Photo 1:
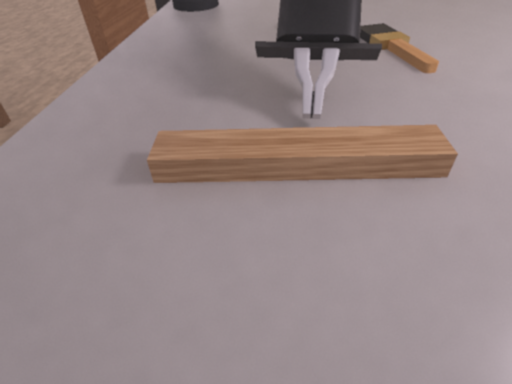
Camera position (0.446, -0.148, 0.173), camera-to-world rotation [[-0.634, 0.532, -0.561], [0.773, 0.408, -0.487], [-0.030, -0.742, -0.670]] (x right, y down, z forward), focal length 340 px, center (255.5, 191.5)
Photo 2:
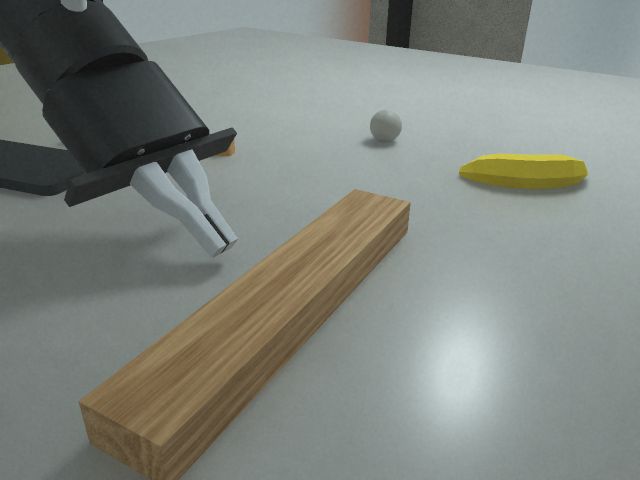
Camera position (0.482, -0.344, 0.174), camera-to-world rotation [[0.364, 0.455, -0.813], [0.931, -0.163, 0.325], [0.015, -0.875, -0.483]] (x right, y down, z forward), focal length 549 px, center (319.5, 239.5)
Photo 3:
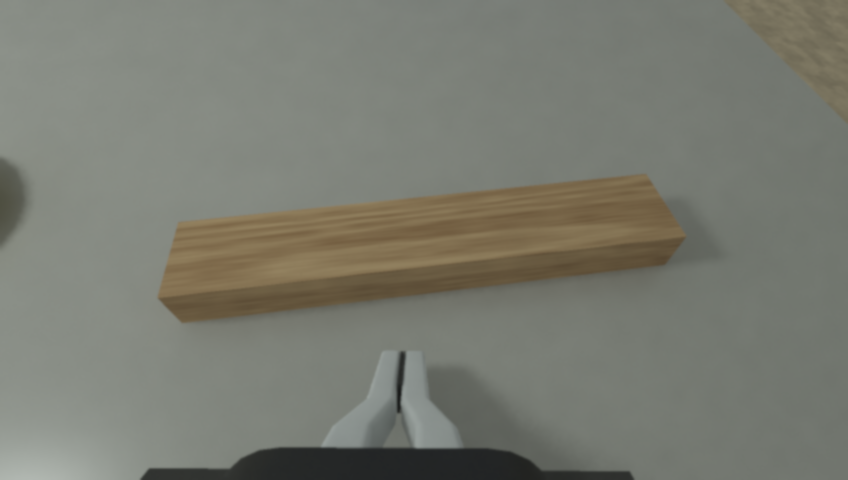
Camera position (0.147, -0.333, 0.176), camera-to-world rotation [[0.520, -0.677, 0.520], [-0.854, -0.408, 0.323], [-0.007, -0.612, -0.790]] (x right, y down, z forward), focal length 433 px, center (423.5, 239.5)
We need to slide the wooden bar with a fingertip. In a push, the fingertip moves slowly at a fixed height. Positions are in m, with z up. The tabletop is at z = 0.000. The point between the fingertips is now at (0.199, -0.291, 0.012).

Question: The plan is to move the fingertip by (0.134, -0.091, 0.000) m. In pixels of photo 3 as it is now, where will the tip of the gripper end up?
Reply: (709, 230)

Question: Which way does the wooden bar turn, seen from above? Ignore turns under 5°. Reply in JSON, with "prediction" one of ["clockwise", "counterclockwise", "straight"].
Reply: {"prediction": "straight"}
